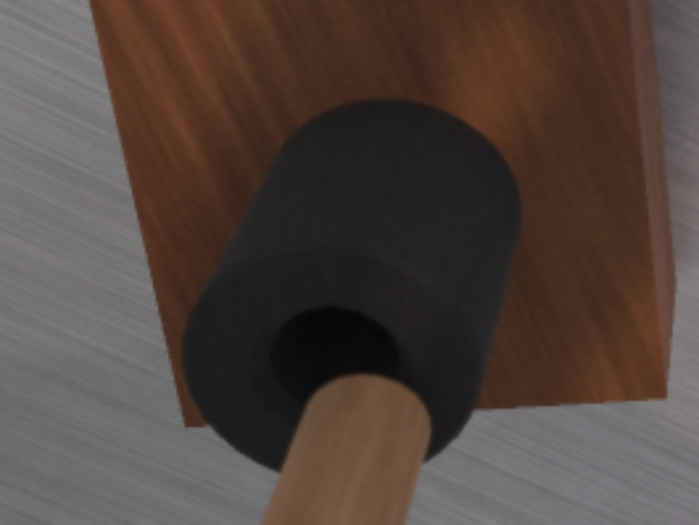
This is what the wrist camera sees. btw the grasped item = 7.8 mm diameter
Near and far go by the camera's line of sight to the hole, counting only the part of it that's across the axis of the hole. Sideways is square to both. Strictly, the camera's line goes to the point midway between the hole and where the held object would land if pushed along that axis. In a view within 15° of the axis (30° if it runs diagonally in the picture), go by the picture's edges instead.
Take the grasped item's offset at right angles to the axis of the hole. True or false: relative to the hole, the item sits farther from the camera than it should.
True
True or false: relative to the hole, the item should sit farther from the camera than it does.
False
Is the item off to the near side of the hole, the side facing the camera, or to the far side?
far
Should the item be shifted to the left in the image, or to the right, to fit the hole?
It should be shifted to the left.
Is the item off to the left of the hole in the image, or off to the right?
It's off to the right.
